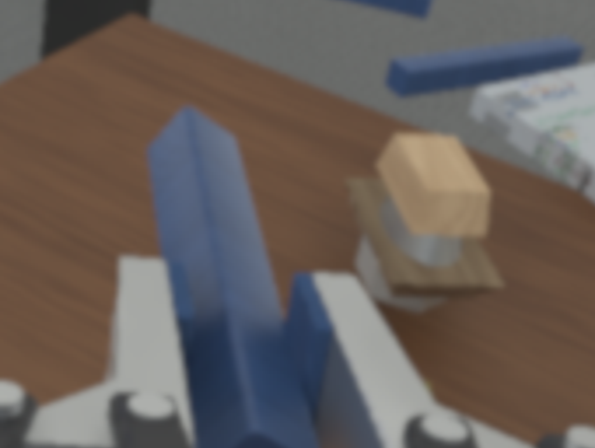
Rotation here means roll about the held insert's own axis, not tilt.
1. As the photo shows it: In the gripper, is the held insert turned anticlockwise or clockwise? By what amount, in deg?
31.7 degrees clockwise
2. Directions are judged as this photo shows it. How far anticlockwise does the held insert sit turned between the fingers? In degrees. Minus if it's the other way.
-31.7
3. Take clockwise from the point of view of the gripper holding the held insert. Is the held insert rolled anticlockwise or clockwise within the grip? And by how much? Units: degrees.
31.7 degrees clockwise
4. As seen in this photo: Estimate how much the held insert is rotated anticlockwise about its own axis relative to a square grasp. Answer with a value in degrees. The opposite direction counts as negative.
-31.7
